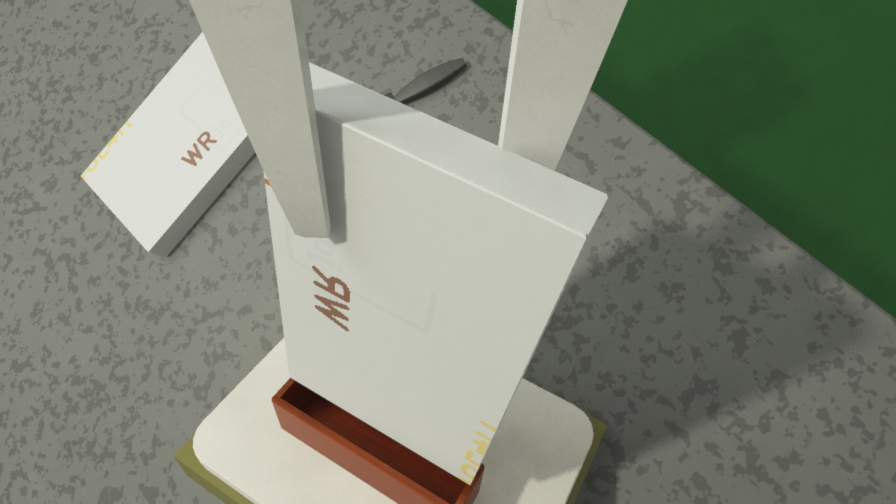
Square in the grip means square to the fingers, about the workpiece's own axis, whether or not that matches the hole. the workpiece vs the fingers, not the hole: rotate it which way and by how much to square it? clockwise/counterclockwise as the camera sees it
counterclockwise, 28°
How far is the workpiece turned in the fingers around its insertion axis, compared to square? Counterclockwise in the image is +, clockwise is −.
-28°
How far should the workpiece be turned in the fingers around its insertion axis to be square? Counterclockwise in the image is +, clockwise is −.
28°
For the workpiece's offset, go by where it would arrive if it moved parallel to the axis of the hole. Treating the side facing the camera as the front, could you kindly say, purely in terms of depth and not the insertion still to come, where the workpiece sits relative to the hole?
Behind it
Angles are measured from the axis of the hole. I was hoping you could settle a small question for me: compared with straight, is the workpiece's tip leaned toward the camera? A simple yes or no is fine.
No
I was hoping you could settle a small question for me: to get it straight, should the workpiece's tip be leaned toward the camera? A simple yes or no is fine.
Yes
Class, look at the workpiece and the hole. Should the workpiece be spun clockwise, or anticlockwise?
clockwise
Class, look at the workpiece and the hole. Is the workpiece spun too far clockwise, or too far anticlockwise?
anticlockwise
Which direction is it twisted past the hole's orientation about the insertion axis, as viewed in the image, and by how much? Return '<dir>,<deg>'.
counterclockwise,2
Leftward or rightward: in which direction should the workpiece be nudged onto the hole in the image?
Leftward
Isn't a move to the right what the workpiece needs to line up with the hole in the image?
No
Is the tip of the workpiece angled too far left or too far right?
Too far left
